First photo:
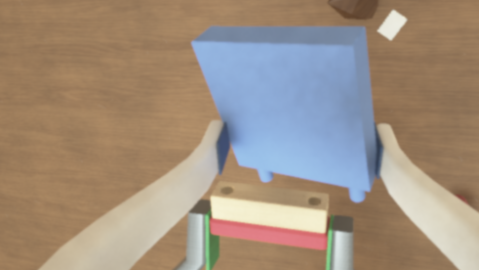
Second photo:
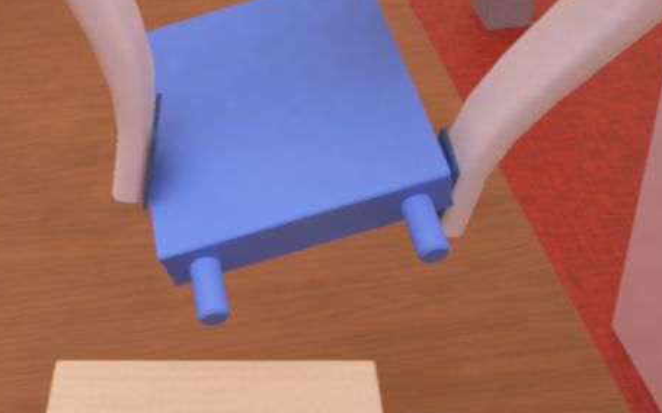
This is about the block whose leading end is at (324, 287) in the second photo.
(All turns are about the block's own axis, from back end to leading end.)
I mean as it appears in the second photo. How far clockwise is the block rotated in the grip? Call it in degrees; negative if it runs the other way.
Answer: -23
